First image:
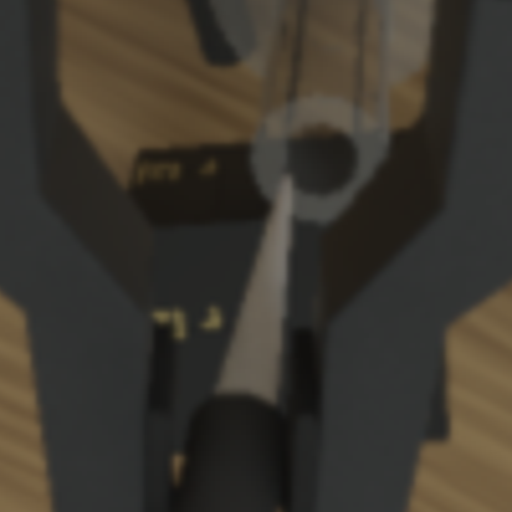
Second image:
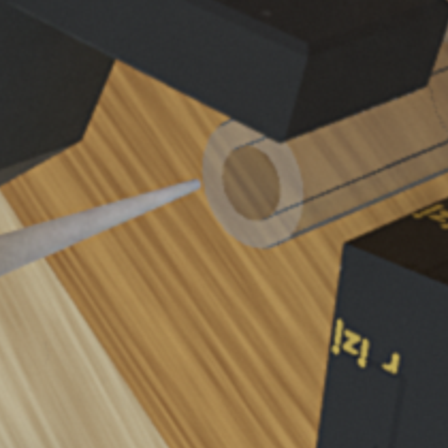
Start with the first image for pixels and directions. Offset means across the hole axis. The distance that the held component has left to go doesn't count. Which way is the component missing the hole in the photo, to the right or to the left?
It's missing it to the left.
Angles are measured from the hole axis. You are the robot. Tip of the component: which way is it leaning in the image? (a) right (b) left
a
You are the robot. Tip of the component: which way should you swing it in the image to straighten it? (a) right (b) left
b
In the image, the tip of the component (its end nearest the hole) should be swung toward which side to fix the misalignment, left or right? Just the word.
left
